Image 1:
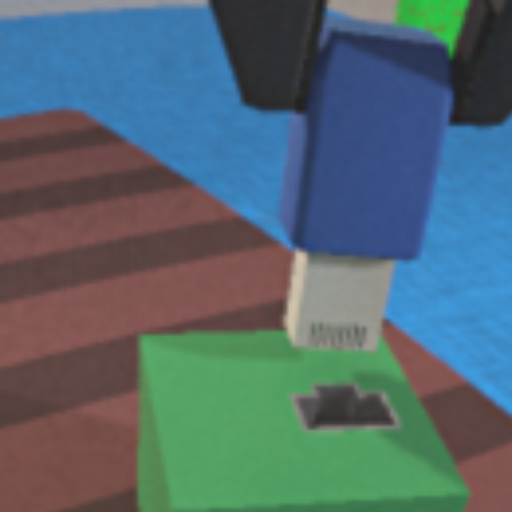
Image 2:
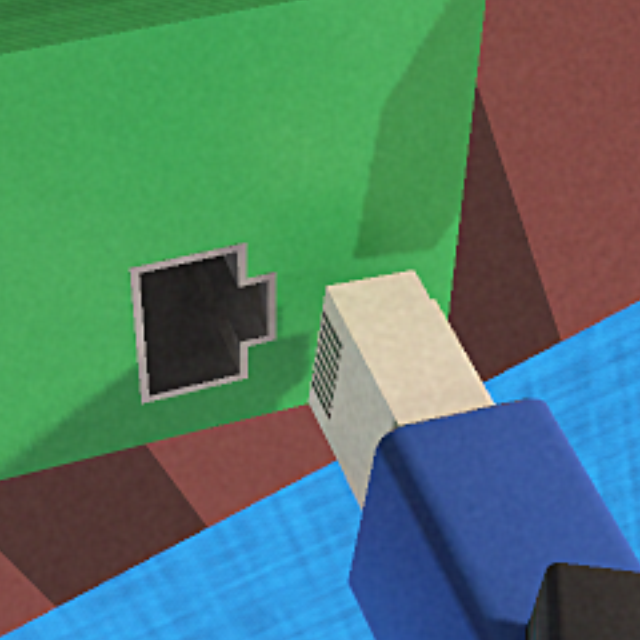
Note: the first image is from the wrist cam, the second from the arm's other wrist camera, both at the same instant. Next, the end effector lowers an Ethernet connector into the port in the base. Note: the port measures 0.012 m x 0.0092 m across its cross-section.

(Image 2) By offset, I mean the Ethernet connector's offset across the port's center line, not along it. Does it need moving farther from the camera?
No.
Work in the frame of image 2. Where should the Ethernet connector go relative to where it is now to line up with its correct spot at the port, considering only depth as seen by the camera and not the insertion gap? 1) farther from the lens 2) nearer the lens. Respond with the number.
2
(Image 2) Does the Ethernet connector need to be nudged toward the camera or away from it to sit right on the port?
Toward it
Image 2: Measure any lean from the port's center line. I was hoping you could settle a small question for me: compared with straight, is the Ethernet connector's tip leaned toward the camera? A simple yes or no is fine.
Yes
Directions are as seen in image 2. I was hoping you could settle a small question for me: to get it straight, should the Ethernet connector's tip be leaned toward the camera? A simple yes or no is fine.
No
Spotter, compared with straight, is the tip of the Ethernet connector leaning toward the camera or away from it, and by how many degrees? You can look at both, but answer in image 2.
Toward the camera, 2.5°
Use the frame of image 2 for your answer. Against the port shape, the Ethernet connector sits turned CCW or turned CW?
CW
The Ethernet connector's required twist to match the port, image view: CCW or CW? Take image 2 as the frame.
CCW
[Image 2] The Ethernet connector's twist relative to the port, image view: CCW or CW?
CW
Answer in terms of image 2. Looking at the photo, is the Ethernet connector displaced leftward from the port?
No
